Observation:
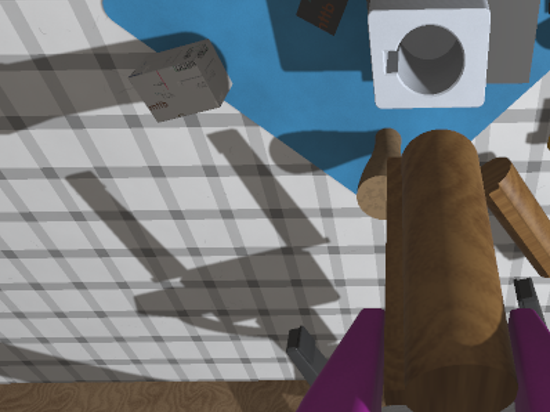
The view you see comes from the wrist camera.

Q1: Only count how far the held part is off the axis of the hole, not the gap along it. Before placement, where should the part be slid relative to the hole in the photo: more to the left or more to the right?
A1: It should be slid more to the left.
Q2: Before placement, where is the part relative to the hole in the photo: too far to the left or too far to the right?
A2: It's too far to the right.
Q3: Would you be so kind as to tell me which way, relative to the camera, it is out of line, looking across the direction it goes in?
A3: Away from the camera
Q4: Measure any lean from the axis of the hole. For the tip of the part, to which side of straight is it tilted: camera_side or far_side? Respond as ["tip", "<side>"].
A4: ["tip", "camera_side"]
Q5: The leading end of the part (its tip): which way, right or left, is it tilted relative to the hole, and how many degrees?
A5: Left, 2°
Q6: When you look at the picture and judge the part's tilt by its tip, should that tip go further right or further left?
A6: The tip should go further right.
